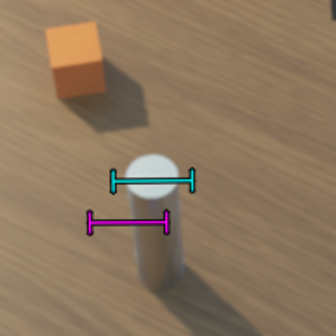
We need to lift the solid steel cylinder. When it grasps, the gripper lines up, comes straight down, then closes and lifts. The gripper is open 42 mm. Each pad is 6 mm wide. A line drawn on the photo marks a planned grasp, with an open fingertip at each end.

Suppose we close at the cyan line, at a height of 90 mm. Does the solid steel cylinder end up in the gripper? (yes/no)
yes
